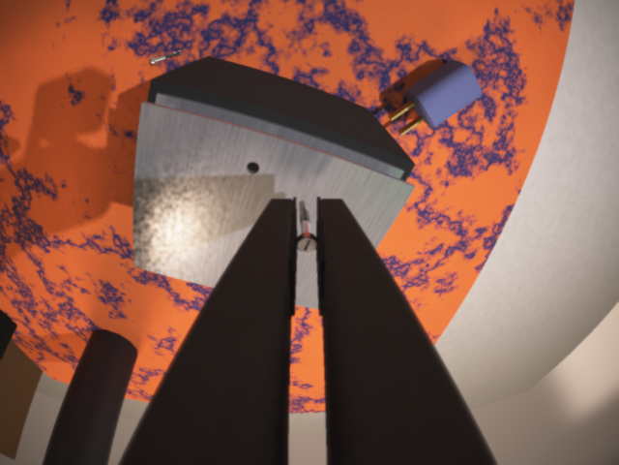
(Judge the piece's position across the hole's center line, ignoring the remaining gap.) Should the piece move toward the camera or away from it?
toward
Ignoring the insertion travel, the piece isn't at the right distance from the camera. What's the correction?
Bring it closer to the camera.
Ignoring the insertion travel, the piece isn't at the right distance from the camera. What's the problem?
It's too far from the camera.
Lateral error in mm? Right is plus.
17.2 mm
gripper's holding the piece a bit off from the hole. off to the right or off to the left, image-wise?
to the right
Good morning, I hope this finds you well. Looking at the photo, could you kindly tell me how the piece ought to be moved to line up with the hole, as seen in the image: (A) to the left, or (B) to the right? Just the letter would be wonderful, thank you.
A
